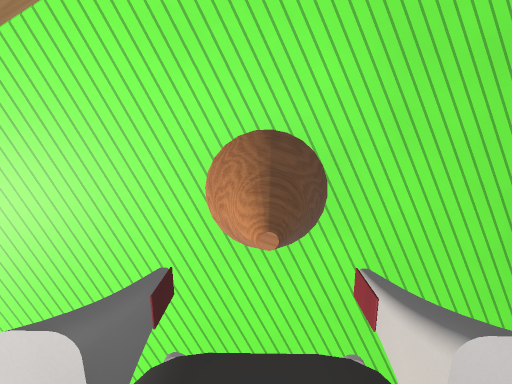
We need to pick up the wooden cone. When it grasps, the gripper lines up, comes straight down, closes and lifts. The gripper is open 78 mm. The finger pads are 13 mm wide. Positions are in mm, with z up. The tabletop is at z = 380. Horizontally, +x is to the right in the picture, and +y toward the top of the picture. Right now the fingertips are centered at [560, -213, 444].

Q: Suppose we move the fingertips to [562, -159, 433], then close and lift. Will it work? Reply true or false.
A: false

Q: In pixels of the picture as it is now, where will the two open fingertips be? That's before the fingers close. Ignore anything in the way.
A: [177, 154] and [359, 153]

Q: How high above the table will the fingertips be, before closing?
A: 53 mm
